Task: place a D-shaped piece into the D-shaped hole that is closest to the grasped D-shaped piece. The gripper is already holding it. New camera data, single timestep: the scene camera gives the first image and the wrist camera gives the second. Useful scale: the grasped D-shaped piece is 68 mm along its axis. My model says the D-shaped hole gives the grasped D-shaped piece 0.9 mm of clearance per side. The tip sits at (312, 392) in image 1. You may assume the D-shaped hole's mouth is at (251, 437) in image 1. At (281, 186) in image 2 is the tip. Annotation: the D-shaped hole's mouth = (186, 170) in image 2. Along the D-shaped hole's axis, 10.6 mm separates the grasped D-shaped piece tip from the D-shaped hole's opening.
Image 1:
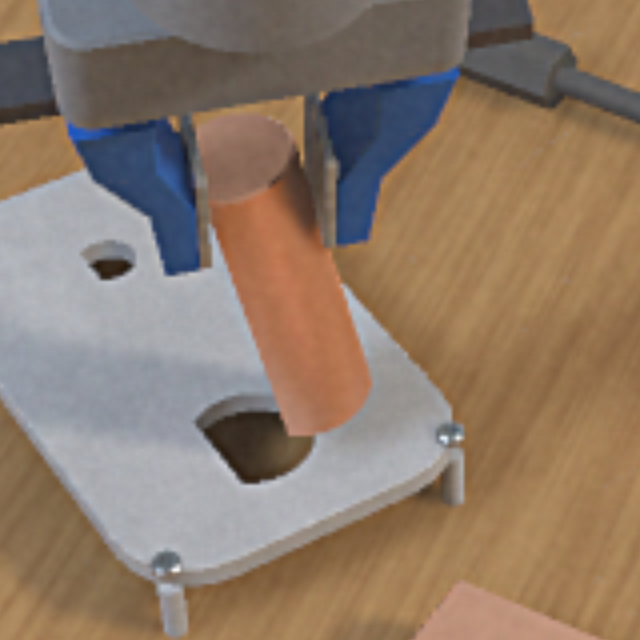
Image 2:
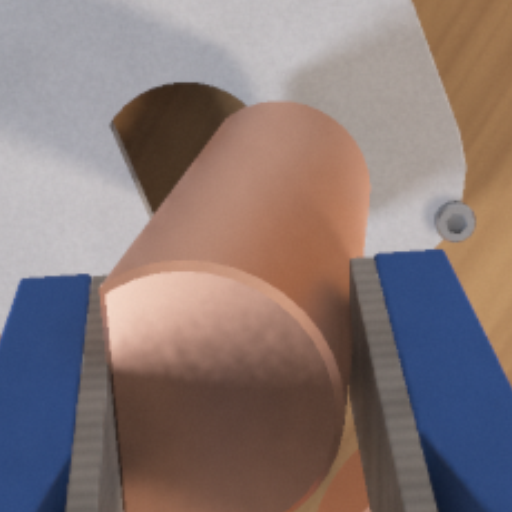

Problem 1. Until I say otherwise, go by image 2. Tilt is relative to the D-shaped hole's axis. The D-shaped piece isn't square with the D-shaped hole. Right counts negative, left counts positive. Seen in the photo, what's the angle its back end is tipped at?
10°
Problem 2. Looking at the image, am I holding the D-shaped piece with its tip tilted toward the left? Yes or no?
No
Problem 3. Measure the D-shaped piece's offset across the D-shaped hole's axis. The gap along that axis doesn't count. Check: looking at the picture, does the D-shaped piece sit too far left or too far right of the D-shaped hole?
Too far right
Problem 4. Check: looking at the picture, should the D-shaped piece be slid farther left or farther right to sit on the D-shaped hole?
Farther left
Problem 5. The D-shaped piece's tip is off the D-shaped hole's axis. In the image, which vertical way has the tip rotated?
Up
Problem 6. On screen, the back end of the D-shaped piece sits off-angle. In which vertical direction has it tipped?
Down
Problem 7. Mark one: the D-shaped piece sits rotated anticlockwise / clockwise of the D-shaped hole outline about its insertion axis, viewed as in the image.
clockwise
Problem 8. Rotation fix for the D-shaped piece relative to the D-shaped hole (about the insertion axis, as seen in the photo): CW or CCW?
CCW
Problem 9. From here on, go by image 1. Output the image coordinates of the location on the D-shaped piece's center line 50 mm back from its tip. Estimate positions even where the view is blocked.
(253, 222)
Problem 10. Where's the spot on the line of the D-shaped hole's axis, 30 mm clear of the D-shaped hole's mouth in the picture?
(239, 333)
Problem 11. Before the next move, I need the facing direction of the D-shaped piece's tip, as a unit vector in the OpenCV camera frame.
[0.14, 0.66, 0.74]
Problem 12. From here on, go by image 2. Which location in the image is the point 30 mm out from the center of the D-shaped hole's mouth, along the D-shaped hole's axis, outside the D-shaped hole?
(181, 225)
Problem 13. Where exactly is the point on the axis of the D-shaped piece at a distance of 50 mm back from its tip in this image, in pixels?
(225, 324)
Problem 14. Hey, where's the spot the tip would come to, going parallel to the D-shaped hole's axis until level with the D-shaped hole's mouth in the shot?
(276, 169)
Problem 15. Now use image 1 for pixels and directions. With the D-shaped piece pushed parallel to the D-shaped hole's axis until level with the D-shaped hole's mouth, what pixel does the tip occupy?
(316, 428)
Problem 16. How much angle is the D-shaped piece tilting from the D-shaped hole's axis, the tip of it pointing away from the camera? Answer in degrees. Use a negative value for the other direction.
+2
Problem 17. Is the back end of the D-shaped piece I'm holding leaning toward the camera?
Yes.
